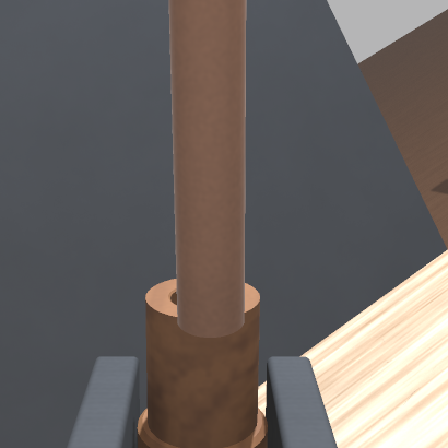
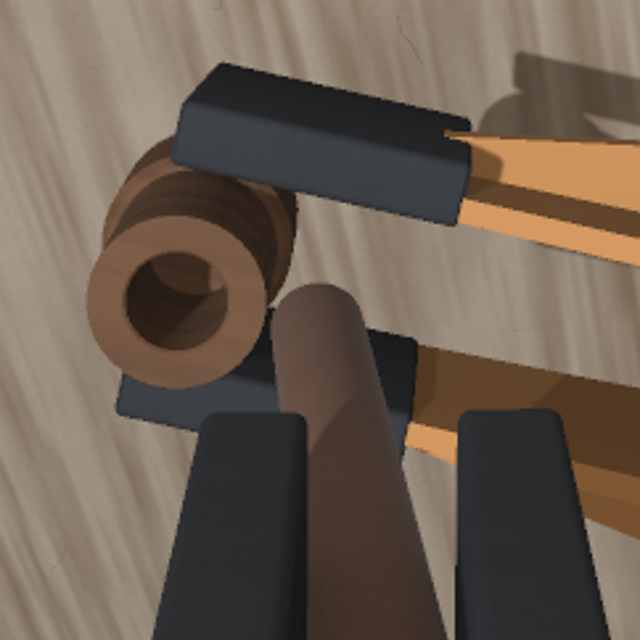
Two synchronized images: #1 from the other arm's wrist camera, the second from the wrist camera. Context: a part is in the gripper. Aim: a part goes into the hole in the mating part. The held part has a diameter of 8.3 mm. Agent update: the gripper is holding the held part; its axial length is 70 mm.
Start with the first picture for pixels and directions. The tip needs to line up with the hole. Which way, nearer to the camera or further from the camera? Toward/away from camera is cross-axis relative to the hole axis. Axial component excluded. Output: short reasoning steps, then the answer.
The first picture: tip at (210, 320), hole at (202, 296)
The second picture: tip at (317, 326), hole at (176, 302)
Let g be the gap along the axis, d the offset away from the first picture's camera, and s the offset to the right in the first picture
s ≈ 1.1 mm
In the first picture it looks -3.0 mm out along the axis: 0.93 g + 0.38 d = -3.0
In the second picture it looks 12.5 mm across the axis (right is positive): -0.99 d - 0.13 s = 12.5
Solving: g = 2.0 mm, d = -12.8 mm
Answer: further
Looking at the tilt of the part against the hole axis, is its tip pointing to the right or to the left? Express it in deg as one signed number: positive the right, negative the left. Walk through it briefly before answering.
Tip at (210, 320)
30 mm back along its center line: (208, 80)
If it were straight, that would be at (212, 76)
The difference has a component of 4.1 px to the left
At about 8.89 px/mm, that's 4.1 / 8.89 = 0.5 mm
Its tail end leans asin(0.5 / 30) = 1° that way, so its tip points to the right
Answer: 1
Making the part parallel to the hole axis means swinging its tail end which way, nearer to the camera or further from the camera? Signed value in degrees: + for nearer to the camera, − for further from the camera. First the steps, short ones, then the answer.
If it were straight, the part would be seen about 66° from end-on
It's seen about 60° from end-on
Its tail end leans 66 - 60 = 6° nearer to the camera, so its tip points further from the camera
Answer: -6
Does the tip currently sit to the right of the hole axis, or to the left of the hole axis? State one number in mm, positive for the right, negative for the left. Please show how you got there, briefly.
Tip at (210, 320), hole at (202, 296)
Gap along the axis ≈ 2.0 mm
Pushed straight in, it lands at (210, 334)
Its miss has a component of 8.1 px to the right
Scale that way ≈ 7.57 px/mm
Offset = 8.1 / 7.57 = 1.1 mm
Answer: 1.1
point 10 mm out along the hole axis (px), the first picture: (203, 227)
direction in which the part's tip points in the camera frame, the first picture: [0.00, 0.94, 0.34]
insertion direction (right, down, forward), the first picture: [-0.01, 0.97, 0.24]
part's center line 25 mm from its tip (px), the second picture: (337, 435)
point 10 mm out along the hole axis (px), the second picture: (163, 336)
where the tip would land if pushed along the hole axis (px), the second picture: (318, 320)
